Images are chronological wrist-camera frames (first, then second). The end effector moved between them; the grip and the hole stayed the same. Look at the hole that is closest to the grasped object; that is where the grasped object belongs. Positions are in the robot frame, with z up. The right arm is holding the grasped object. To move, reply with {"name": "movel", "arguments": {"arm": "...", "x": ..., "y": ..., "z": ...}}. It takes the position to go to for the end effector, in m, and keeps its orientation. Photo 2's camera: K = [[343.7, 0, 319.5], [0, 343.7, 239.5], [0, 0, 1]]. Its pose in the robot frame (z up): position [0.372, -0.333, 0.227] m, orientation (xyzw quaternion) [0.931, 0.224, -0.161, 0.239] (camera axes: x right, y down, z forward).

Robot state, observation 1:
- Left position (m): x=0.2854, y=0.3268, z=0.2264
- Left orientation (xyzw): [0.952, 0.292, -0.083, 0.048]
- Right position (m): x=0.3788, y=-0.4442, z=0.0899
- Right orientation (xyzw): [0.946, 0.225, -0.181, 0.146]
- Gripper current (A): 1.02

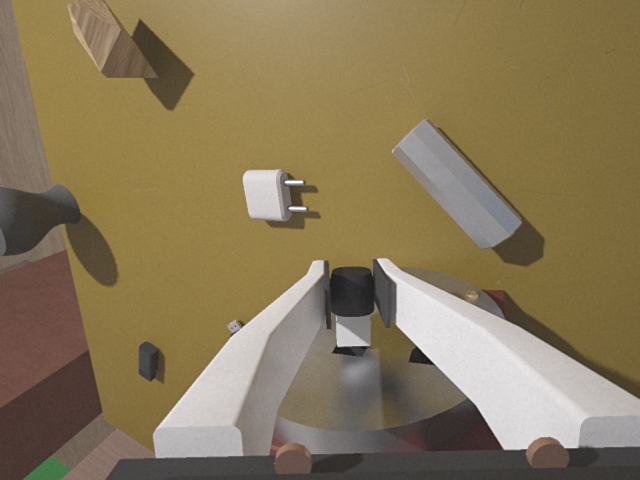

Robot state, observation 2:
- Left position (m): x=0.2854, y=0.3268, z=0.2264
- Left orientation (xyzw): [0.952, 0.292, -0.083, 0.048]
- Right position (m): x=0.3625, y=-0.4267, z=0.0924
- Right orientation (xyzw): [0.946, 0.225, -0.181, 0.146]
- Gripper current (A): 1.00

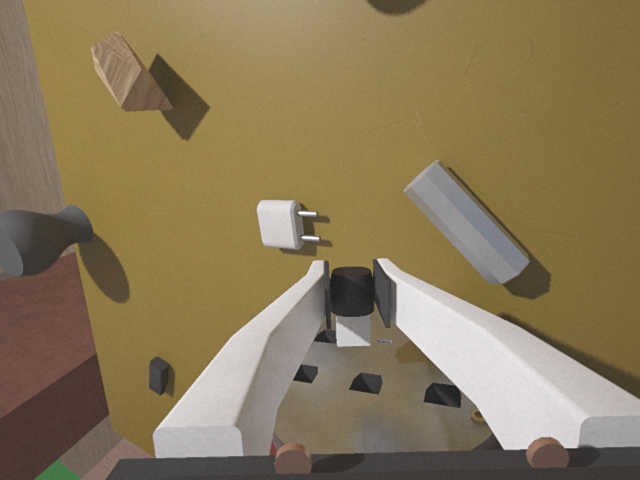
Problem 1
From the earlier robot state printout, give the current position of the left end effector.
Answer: x=0.2854, y=0.3268, z=0.2264
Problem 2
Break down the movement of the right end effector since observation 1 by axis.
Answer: x=-0.0163, y=0.0175, z=0.0025
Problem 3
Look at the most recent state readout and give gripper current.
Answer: 1.00 A
